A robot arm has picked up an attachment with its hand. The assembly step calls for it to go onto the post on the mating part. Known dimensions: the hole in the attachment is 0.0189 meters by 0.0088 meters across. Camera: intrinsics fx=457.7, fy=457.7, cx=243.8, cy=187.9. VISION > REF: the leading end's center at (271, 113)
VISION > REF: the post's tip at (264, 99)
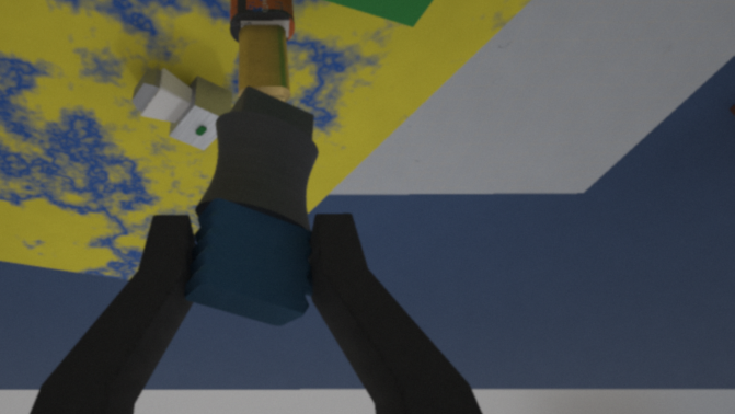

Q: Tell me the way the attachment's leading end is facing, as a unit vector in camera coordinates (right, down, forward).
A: [0.14, -0.82, 0.55]
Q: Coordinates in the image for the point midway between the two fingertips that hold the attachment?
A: (252, 234)
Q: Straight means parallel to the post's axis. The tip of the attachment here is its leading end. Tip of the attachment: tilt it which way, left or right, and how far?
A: 8° to the left
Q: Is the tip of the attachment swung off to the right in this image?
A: Yes.
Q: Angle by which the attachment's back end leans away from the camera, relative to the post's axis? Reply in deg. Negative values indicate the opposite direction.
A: -1
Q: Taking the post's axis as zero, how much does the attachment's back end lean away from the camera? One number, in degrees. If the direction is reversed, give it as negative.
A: -1
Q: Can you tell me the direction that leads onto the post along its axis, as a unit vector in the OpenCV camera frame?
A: [0.00, -0.83, 0.56]
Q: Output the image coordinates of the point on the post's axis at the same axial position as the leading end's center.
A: (264, 113)
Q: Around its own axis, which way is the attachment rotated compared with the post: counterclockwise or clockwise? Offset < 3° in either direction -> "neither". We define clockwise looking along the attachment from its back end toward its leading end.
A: Clockwise
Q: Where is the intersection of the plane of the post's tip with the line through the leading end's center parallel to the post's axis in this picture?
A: (270, 99)
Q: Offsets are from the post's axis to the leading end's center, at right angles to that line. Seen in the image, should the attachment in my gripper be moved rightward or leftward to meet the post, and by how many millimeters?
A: Leftward, 2.2 mm
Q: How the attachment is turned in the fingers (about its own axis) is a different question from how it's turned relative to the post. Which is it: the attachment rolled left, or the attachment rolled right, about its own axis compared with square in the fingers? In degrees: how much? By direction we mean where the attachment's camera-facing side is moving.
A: 26° right
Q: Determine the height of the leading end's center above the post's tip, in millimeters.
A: 6.6
